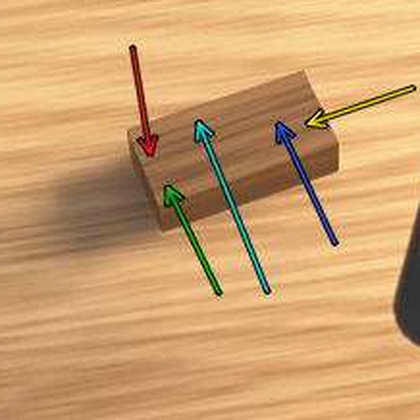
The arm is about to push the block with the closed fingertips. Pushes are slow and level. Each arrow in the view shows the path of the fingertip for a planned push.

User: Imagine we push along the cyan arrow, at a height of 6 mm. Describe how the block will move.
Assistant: It slides, and turns clockwise by about 45° (seen from above).
